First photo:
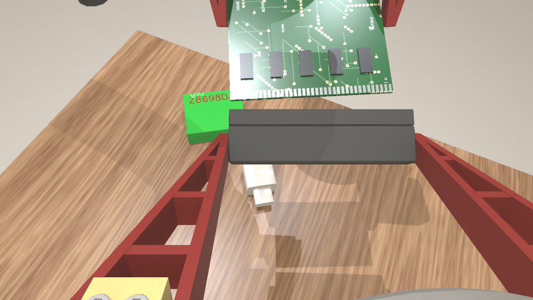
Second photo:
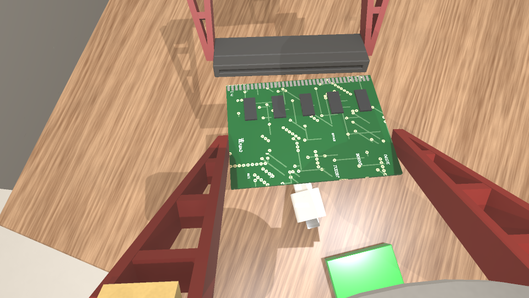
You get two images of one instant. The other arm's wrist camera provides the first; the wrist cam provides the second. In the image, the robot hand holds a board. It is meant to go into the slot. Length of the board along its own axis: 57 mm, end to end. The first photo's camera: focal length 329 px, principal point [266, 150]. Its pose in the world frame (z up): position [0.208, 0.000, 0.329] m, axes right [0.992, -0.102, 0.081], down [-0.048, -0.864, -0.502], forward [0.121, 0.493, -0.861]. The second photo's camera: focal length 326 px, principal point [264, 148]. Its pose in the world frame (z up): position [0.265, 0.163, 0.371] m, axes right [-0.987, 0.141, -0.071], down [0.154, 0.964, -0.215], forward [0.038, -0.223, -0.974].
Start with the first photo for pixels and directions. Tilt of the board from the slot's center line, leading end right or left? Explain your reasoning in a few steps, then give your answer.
Leading end at [311, 96]
30 mm back along its center line: [306, 38]
If it were straight, that would be at [310, 35]
The difference has a component of 4.4 px left
At about 2.11 px/mm, that's 4.4 / 2.11 = 2.1 mm
Its back end leans asin(2.1 / 30) = 4° that way, so its leading end points right
Answer: right
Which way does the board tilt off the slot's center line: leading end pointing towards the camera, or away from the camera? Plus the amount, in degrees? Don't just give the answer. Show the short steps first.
Leading end at [311, 96]
30 mm back along its center line: [306, 38]
If it were straight, that would be at [310, 35]
The difference has a component of 2.8 px away from the camera
At about 0.98 px/mm, that's 2.8 / 0.98 = 2.9 mm
Its back end leans asin(2.9 / 30) = 6° that way, so its leading end points towards the camera
Answer: towards, 6 degrees
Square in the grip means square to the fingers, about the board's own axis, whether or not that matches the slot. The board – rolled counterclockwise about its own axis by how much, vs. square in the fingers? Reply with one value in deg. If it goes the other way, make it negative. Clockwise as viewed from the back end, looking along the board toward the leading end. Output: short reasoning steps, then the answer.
Across its leading end, its midline runs from [233, 100] to [389, 92]
Square in the fingers, that would run from [233, 100] to [389, 92]
So it's rolled about 0°
Answer: 0
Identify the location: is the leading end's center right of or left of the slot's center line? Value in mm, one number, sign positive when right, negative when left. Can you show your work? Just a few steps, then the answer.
Leading end at [311, 96], slot at [319, 111]
Gap along the axis ≈ 7.2 mm
Pushed straight in, it lands at [312, 111]
Its miss has a component of 7.7 px left
Scale that way ≈ 2.22 px/mm
Offset = 7.7 / 2.22 = 3.5 mm
Answer: -3.5
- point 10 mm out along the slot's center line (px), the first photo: [319, 89]
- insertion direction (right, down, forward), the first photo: [0.00, 0.99, -0.13]
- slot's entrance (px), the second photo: [291, 69]
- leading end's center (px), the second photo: [298, 80]
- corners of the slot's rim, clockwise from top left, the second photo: [221, 70], [360, 65], [359, 68], [221, 73]
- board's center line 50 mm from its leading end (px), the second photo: [314, 167]
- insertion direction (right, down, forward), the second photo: [-0.04, -0.82, 0.58]
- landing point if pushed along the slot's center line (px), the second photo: [297, 71]
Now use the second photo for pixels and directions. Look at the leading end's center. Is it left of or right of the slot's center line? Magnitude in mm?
right, 2.9 mm
